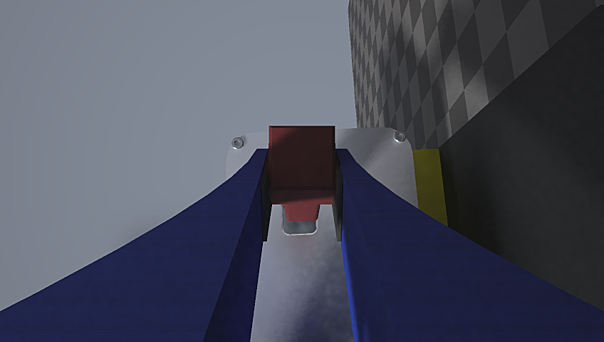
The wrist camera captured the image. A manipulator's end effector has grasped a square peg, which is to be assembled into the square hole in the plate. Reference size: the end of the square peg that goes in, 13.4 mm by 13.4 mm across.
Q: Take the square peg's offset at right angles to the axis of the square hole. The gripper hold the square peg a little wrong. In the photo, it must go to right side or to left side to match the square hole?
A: Left side

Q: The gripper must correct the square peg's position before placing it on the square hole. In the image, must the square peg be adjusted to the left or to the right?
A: To the left

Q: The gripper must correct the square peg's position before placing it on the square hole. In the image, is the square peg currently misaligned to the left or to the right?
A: To the right

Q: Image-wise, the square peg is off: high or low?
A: High

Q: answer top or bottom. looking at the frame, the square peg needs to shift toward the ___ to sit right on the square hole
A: bottom
